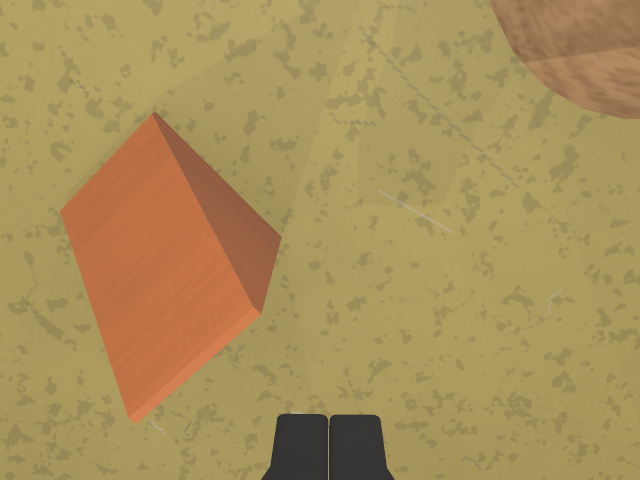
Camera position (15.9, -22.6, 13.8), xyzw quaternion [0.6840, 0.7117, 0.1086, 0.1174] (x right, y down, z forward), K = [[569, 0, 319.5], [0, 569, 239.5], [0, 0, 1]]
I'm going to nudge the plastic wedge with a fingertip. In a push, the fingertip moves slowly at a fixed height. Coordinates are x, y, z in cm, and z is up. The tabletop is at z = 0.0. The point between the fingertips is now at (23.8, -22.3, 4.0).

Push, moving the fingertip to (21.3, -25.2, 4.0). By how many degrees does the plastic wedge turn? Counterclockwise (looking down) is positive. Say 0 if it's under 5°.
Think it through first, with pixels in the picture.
The push goes from (328, 449) to (181, 335).
In the picture, it goes mostly left.
The center of mass is at (176, 260). Projected to the push's height, it's at (143, 305).
The push's line passes through the center of mass.
Pushing left, through the center of mass, slides it with almost no turn.
Answer: 0
